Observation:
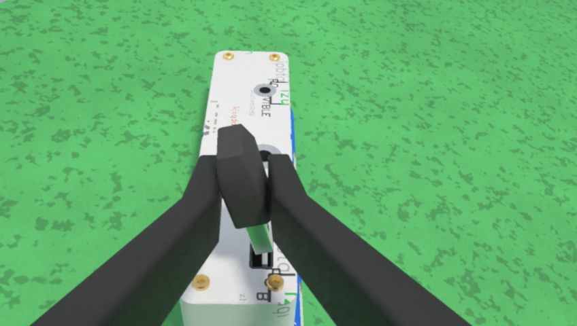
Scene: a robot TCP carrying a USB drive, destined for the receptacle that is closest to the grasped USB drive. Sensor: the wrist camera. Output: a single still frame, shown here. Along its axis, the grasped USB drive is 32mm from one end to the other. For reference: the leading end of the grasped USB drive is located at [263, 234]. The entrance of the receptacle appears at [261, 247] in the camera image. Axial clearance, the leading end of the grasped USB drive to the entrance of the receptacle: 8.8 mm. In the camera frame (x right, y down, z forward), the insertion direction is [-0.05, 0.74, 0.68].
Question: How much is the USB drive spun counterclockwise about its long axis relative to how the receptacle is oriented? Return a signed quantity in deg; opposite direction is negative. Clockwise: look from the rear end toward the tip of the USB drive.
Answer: 3

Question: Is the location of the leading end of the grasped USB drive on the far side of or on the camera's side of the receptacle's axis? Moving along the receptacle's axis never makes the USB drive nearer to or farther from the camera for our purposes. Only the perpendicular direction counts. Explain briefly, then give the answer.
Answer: Tip at [263, 234], receptacle at [261, 247]
Gap along the axis ≈ 8.8 mm
Pushed straight in, it lands at [263, 255]
Its miss has a component of 8.3 px towards the camera
Scale that way ≈ 3.03 px/mm
Offset = 8.3 / 3.03 = 2.7 mm
So: camera's side

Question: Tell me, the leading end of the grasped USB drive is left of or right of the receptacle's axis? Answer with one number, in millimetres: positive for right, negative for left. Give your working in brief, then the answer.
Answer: Tip at [263, 234], receptacle at [261, 247]
Gap along the axis ≈ 8.8 mm
Pushed straight in, it lands at [263, 255]
Its miss has a component of 1.9 px right
Scale that way ≈ 3.79 px/mm
Offset = 1.9 / 3.79 = 0.5 mm
So: 0.5

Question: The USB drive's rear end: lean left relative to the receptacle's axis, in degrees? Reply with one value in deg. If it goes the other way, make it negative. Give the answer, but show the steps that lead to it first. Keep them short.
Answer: Tip at [263, 234]
30 mm back along its center line: [232, 147]
If it were straight, that would be at [265, 143]
The difference has a component of 33.6 px left
At about 4.73 px/mm, that's 33.6 / 4.73 = 7.1 mm
Its rear end leans asin(7.1 / 30) = 14° that way, so its tip points right
So: 14

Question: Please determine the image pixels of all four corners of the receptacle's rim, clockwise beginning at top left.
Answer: [252, 229], [271, 229], [271, 267], [251, 267]

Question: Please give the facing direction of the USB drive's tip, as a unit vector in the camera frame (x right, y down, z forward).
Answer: [0.19, 0.71, 0.68]

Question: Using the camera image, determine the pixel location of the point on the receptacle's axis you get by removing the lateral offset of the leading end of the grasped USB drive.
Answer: [262, 226]
